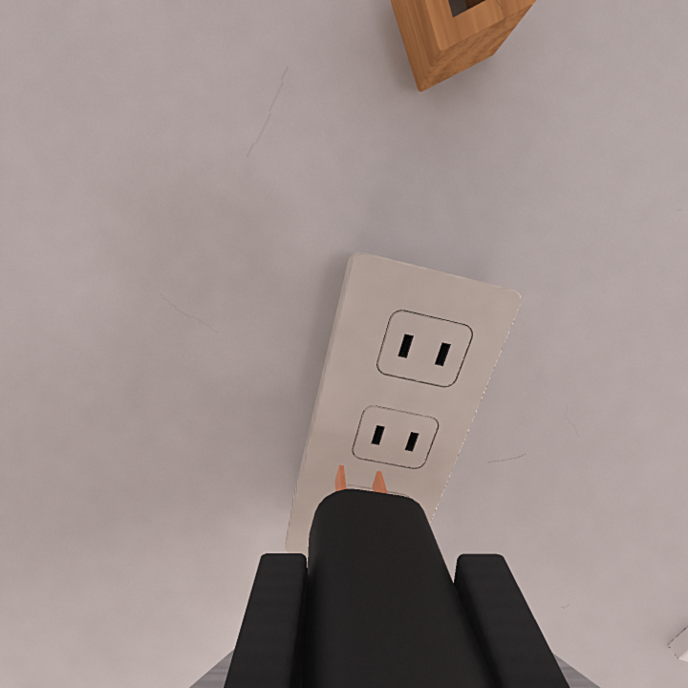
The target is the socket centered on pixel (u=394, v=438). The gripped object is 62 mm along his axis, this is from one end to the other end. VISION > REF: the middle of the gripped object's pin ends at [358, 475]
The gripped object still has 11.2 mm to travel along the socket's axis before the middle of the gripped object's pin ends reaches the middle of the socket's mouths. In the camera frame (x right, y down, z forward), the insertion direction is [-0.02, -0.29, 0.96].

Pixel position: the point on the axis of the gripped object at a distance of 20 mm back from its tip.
[367, 529]
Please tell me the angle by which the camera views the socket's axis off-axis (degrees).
36
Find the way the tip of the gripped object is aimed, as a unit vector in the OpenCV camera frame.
[-0.07, -0.28, 0.96]
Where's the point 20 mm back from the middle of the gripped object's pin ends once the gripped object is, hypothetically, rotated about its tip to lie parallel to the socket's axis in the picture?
[363, 530]
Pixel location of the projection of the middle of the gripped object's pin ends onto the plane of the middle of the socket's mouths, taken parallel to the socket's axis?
[356, 453]
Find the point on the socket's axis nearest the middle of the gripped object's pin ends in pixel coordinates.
[401, 459]
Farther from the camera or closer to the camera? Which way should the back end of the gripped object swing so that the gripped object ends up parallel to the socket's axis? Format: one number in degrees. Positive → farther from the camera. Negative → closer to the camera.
0
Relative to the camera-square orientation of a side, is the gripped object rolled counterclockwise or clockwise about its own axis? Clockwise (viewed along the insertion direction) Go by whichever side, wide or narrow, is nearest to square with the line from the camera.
Clockwise
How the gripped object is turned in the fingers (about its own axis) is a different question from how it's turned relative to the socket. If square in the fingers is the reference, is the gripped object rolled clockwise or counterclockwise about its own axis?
Clockwise
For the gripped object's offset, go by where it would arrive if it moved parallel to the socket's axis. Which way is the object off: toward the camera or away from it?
Away from the camera, 3.2 mm.
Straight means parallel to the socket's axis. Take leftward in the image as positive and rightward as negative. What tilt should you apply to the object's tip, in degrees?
-3°
